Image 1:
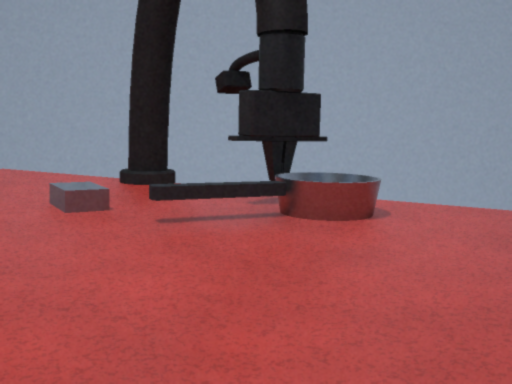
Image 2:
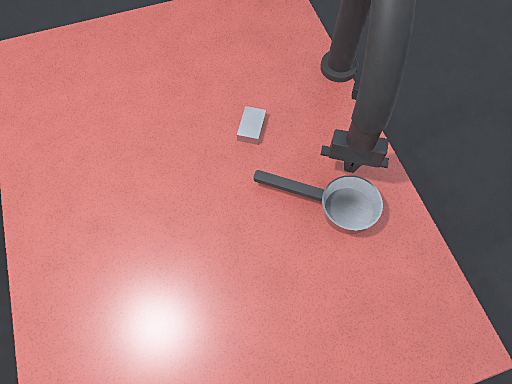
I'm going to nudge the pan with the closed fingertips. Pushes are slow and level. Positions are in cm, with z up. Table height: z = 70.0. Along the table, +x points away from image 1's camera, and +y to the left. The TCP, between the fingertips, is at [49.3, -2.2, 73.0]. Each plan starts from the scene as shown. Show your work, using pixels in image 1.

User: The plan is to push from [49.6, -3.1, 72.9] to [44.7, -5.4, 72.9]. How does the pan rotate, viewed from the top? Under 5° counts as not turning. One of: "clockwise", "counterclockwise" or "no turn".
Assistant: Center of mass: [315, 199]
Path: [285, 181] to [307, 186]
Looking along the push, its line passes 0.2 cm left of the center of mass.
That leaves almost no lever to turn it.
Answer: no turn

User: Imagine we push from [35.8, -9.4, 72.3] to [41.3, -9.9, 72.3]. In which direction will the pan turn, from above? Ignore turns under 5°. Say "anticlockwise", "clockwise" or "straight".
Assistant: Center of mass: [315, 199]
Path: [354, 202] to [350, 195]
Looking along the push, its line passes 3.8 cm right of the center of mass.
Pushing on the right turns it counterclockwise.
Answer: anticlockwise

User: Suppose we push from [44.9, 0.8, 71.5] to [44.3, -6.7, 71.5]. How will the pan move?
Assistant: Center of mass: [315, 199]
Path: [254, 196] to [318, 198]
Looking along the push, its line passes 1.7 cm left of the center of mass.
Pushing on the left turns it clockwise.
Answer: It slides, and turns clockwise by about 35° (seen from above).

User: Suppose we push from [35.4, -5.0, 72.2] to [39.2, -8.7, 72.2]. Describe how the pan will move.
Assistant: Center of mass: [315, 199]
Path: [311, 203] to [342, 198]
Looking along the push, its line passes 4.2 cm right of the center of mass.
Pushing on the right turns it counterclockwise.
Answer: It slides, and turns counterclockwise by about 30° (seen from above).

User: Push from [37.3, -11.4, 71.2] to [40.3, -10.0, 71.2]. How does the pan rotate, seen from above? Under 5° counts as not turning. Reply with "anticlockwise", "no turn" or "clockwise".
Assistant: Center of mass: [315, 199]
Path: [370, 211] to [352, 207]
Looking along the push, its line passes 2.4 cm right of the center of mass.
Pushing on the right turns it counterclockwise.
Answer: anticlockwise

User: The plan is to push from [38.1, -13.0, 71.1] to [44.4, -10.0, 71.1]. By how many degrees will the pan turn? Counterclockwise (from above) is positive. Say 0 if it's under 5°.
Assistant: Center of mass: [315, 199]
Path: [384, 211] to [347, 202]
Looking along the push, its line passes 4.2 cm right of the center of mass.
Pushing on the right turns it counterclockwise.
Answer: 30

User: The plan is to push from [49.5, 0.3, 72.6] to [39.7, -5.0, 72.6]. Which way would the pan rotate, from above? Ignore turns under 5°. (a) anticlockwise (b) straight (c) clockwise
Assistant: Center of mass: [315, 199]
Path: [258, 183] to [307, 194]
Looking along the push, its line passes 2.5 cm right of the center of mass.
Pushing on the right turns it counterclockwise.
Answer: a

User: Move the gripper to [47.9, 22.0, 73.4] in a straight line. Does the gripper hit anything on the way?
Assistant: Path of the gripper's tip: [278, 181] to [81, 174]
Height above the table: 3.0 cm to 3.4 cm
Nothing is in the way.
Answer: No.
